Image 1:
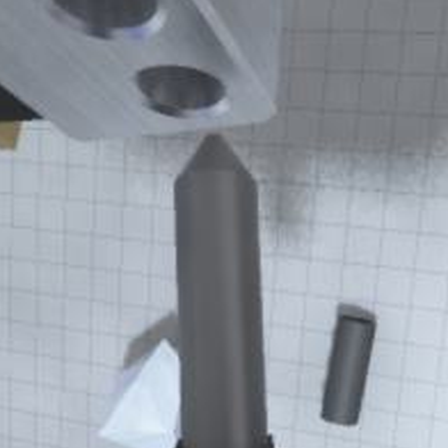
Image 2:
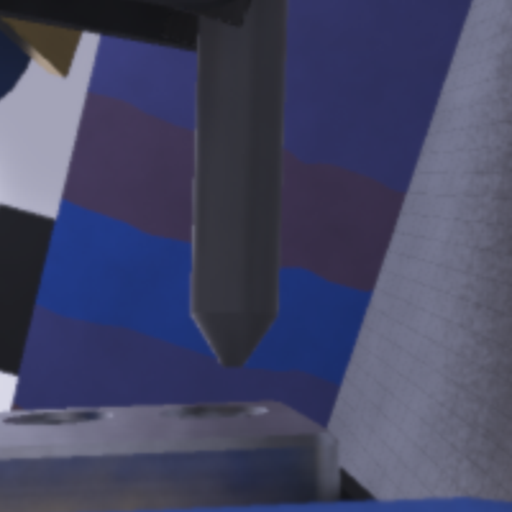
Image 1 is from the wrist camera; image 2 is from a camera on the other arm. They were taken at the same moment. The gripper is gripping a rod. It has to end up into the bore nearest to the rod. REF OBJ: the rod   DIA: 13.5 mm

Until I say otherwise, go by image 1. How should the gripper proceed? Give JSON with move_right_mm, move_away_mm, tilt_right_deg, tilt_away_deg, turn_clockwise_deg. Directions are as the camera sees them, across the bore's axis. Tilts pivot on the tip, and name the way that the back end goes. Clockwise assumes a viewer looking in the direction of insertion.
{"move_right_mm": -5.6, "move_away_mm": -1.3, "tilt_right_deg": -4, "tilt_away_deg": -2, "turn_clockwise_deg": 0}
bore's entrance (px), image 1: (181, 93)
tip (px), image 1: (214, 137)
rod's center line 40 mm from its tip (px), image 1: (222, 380)
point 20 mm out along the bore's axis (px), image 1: (175, 212)
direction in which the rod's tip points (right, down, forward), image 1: [-0.05, -0.99, 0.09]
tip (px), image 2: (232, 367)
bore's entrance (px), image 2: (212, 411)
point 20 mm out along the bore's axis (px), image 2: (208, 276)
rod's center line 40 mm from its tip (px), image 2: (240, 105)
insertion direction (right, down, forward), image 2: [0.04, 1.00, 0.09]
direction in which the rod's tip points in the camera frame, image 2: [-0.03, 1.00, 0.03]
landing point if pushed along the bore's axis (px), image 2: (233, 407)
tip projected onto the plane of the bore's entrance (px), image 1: (215, 102)
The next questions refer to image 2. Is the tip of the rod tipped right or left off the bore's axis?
left
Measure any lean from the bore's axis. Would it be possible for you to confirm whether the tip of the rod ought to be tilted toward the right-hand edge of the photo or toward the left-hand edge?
It ought to be tilted toward the right-hand edge.
